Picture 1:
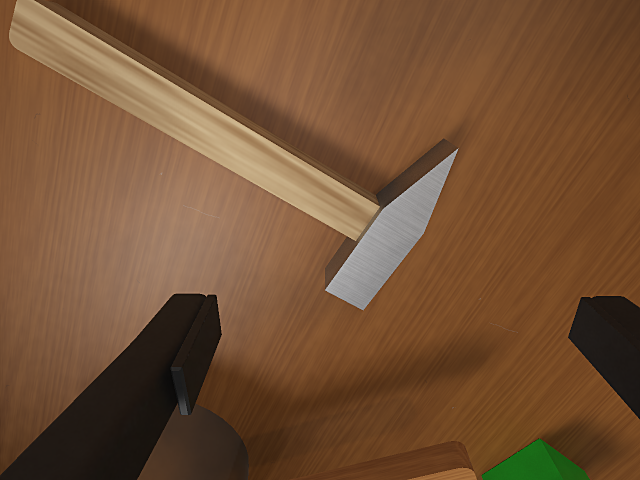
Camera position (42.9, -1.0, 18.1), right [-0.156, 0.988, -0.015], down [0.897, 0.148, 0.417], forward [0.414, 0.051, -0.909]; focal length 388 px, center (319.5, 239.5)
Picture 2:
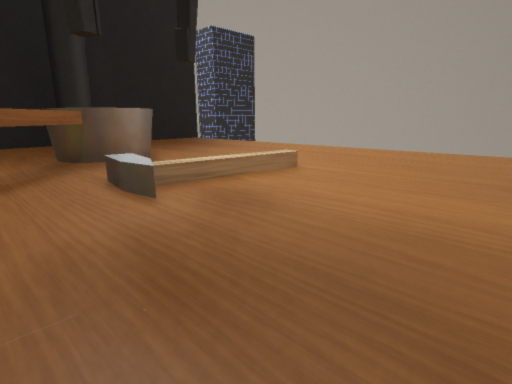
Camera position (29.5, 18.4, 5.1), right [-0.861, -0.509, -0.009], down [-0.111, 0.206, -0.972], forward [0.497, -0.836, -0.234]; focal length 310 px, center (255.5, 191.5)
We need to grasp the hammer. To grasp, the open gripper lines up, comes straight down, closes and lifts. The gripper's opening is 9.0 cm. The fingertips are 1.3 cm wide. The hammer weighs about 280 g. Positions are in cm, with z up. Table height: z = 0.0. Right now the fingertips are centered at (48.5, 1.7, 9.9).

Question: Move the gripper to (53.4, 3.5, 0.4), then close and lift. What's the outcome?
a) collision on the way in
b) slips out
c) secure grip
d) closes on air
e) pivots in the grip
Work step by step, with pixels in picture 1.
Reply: Open fingertips: (294, 290) and (463, 291)
Their height above the table: 0.4 cm
Way in: clear.
The fingers overlap it by 1.8 cm from their tips.
They meet a corner or a slope.
That's too steep for friction to hold.
Answer: b

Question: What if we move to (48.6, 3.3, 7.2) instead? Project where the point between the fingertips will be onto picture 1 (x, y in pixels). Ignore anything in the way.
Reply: (429, 276)

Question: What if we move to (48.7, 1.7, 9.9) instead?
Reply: (393, 323)

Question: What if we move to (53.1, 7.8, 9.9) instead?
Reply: (553, 463)

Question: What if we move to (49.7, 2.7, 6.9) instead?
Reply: (403, 297)

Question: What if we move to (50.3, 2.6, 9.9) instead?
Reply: (411, 375)

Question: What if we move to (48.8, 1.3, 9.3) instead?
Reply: (376, 311)

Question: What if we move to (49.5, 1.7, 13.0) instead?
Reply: (408, 458)
